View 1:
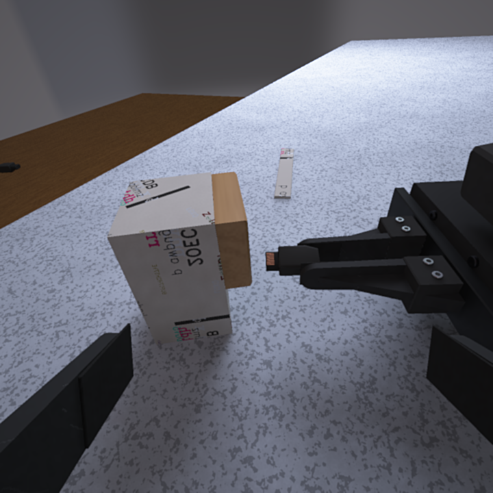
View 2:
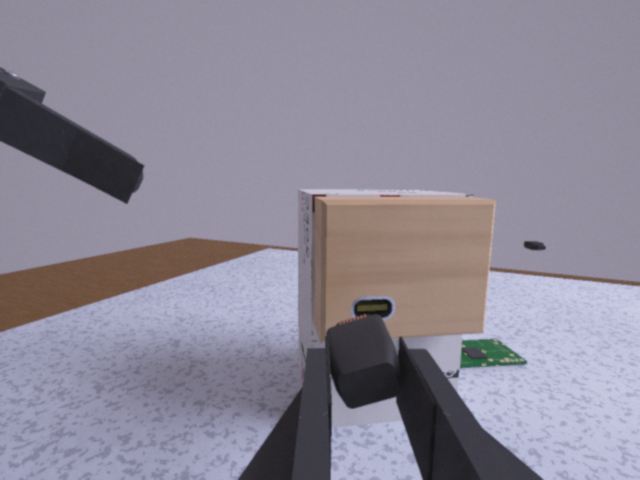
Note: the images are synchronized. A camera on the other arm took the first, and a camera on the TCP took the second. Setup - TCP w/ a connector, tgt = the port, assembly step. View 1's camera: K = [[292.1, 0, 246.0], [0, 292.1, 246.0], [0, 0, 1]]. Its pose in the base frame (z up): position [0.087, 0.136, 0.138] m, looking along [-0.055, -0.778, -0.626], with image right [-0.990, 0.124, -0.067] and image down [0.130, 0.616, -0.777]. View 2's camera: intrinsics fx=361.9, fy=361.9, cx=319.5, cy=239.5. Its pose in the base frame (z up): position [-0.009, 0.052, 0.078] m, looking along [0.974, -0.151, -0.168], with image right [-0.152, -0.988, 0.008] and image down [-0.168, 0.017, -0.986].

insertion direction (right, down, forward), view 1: [-0.99, 0.13, -0.06]
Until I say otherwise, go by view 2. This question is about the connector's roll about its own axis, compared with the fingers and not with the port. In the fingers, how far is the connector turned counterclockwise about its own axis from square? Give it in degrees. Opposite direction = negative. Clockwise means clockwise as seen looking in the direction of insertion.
17.4
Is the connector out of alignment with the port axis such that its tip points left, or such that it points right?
right
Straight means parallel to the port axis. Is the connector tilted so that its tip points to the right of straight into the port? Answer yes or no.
yes
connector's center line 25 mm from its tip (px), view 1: (317, 259)
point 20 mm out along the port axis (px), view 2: (401, 342)
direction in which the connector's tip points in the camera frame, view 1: [-1.00, 0.03, 0.06]
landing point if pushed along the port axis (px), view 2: (347, 314)
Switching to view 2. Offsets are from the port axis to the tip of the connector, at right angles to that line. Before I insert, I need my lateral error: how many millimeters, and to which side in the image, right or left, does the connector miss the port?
6.9 mm, left
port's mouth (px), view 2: (373, 308)
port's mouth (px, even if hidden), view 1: (247, 252)
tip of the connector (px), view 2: (355, 326)
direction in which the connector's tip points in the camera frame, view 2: [0.00, -0.17, 0.99]
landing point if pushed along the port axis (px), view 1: (249, 263)
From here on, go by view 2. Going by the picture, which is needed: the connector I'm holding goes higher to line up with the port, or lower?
higher
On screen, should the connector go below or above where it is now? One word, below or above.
above
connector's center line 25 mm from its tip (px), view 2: (369, 385)
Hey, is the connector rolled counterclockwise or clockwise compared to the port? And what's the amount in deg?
counterclockwise, 17.4 deg
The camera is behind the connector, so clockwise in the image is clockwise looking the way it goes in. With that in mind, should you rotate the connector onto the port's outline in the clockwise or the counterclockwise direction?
Rotate it in the clockwise direction.
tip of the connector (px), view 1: (265, 261)
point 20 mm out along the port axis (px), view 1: (287, 247)
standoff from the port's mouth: 7.8 mm
